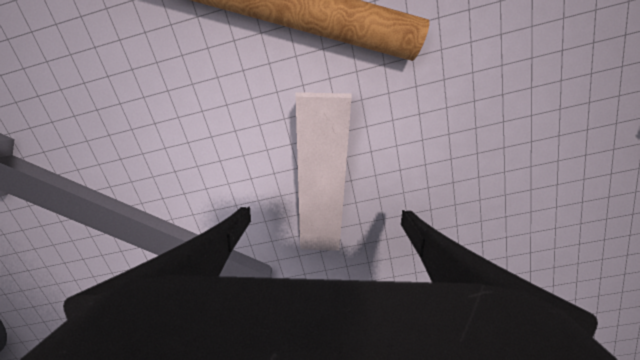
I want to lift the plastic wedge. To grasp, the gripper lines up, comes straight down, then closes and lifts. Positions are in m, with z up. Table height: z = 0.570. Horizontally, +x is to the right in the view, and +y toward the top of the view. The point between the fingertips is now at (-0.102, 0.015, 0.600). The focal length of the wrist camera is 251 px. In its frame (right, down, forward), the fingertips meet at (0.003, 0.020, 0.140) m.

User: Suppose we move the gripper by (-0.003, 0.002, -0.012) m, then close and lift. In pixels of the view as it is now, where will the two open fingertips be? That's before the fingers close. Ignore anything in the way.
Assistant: (252, 202) and (391, 205)

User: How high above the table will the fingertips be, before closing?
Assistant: 0.018 m

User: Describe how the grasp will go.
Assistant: The fingers miss it, and close on air.

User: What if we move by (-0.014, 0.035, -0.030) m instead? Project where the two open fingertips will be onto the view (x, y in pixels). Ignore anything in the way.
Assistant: (238, 143) and (370, 145)

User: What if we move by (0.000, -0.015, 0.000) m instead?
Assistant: (252, 237) and (398, 240)
